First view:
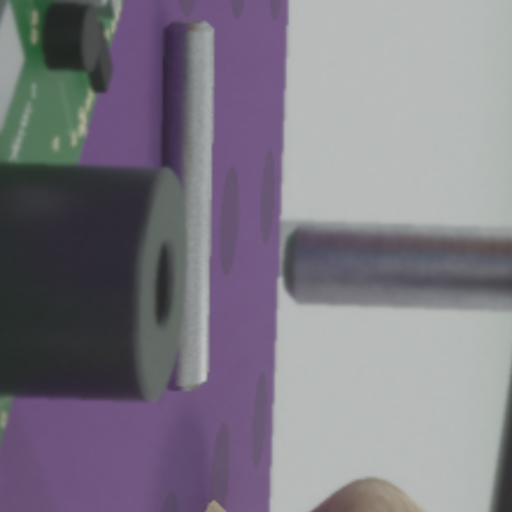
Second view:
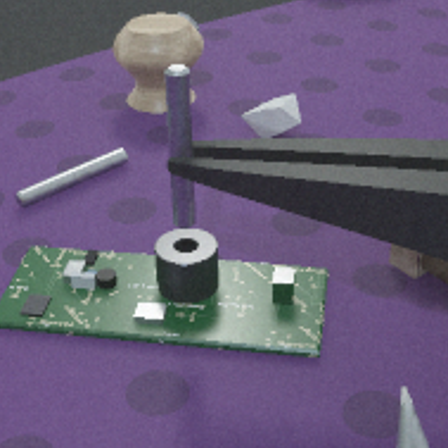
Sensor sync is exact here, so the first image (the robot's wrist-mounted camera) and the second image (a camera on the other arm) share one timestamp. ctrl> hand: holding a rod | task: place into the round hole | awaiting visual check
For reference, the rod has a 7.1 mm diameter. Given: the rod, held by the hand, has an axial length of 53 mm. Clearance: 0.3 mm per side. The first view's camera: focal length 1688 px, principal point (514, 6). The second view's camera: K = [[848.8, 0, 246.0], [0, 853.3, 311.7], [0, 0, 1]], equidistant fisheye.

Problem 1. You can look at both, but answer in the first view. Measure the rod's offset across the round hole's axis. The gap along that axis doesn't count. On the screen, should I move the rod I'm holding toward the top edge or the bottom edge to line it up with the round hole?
bottom
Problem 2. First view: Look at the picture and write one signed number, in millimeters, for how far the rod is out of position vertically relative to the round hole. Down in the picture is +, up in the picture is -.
-2.2 mm
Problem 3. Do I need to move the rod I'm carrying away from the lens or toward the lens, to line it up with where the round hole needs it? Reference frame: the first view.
I need to move it away from the lens.
